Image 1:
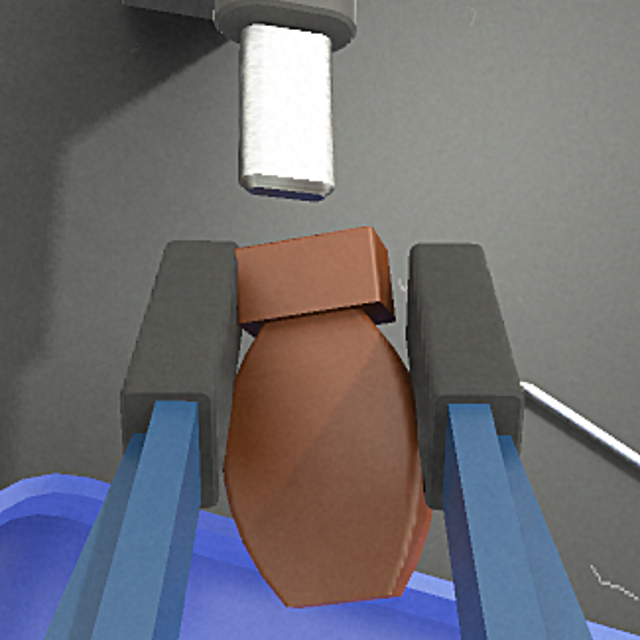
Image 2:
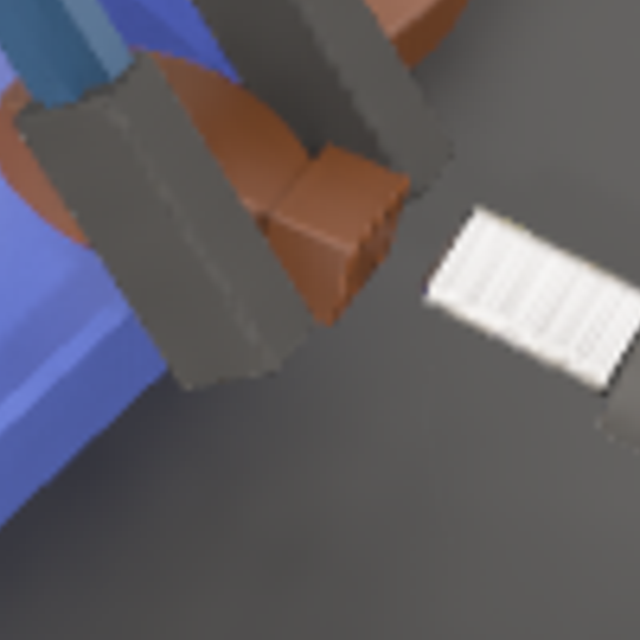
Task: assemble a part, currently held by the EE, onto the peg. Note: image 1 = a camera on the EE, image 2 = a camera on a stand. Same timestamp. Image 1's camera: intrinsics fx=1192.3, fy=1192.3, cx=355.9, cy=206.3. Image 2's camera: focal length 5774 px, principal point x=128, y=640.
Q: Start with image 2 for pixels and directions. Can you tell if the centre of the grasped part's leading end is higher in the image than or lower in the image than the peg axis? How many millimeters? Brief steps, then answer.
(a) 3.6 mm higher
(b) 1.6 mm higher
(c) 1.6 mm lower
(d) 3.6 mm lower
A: Leading end at x=371, y=252, peg at x=443, y=251
Gap along the axis ≈ 6.6 mm
Pushed straight on, it lands at x=426, y=280
Its miss has a component of 33.8 px toward the bottom of the picture
Scale that way ≈ 9.52 px/mm
Offset = 33.8 / 9.52 = 3.6 mm
Final answer: d
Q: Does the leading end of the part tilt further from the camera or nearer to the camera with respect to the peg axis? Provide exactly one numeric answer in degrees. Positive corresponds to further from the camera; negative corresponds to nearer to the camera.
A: 2
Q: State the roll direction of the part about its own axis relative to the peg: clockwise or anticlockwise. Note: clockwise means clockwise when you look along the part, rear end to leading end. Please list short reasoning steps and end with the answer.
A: Across its leading end, its midline runs from x=359, y=292 to x=383, y=212
Matched to the peg, that would run from x=371, y=273 to x=372, y=230
So it's rolled about 33° anticlockwise
Final answer: Anticlockwise
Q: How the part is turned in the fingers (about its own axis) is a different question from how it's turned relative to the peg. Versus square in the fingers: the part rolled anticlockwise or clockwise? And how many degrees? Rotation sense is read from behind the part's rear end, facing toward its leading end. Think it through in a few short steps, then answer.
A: Across its leading end, its midline runs from x=359, y=292 to x=383, y=212
Square in the fingers, that would run from x=364, y=285 to x=379, y=218
So it's rolled about 14° anticlockwise
Final answer: Anticlockwise, 14 degrees
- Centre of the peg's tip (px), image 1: x=286, y=194
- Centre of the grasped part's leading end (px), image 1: x=311, y=249
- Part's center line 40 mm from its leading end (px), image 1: x=342, y=581
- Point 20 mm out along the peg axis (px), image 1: x=287, y=348
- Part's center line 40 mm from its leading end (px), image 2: x=32, y=109
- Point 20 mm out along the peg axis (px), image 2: x=278, y=166
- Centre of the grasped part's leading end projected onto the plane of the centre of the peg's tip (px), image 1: x=310, y=200
